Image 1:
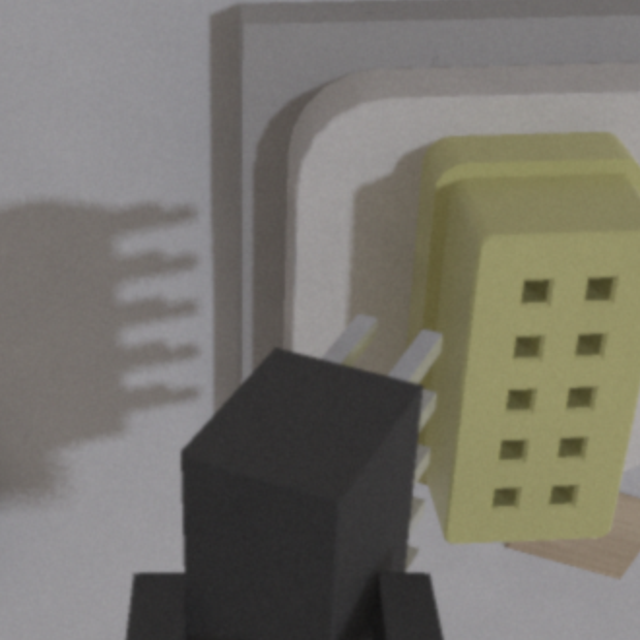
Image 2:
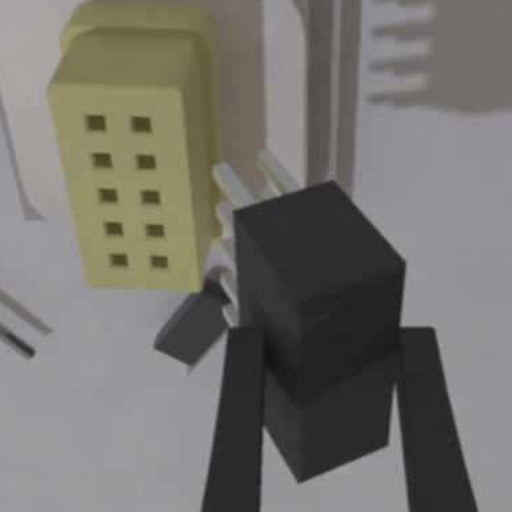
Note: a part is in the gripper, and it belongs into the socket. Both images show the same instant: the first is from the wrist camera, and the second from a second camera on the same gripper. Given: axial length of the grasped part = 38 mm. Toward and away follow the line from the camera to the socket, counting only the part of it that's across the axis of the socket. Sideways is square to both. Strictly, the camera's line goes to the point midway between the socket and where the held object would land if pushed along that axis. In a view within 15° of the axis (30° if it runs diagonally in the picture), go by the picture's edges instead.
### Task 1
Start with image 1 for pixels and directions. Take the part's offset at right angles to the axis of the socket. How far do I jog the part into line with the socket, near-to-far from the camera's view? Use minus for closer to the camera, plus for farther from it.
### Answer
+9.1 mm
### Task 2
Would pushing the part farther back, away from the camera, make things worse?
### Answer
No
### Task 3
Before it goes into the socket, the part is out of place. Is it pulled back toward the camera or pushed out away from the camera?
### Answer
Pulled back
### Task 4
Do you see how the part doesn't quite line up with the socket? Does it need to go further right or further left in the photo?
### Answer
It needs to go further right.
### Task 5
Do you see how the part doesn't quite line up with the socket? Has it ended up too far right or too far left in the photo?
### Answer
It's ended up too far left.
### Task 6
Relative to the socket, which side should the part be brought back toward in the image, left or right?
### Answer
Right
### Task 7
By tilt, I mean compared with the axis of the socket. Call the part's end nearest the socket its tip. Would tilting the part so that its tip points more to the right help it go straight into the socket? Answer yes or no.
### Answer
no
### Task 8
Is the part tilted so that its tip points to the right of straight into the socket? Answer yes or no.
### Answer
yes
